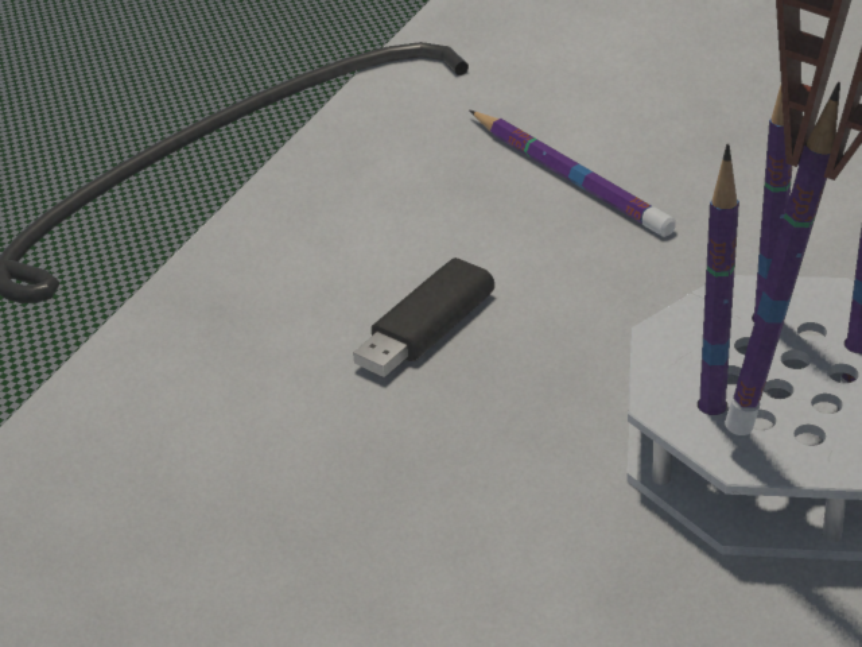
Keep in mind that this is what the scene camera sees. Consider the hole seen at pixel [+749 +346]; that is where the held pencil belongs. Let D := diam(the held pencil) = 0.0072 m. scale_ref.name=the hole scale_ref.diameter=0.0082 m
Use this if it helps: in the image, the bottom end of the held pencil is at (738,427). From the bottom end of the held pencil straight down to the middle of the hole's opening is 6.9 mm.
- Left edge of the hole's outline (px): (734,345)

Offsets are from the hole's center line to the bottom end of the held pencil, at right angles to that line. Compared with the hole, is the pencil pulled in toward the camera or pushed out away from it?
Pulled in

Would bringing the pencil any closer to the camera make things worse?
Yes
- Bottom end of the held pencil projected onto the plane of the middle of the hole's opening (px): (736,447)

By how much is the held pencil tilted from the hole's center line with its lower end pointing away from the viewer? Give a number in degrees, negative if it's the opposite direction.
1.2
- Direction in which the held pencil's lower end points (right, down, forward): [-0.08, 0.74, 0.66]
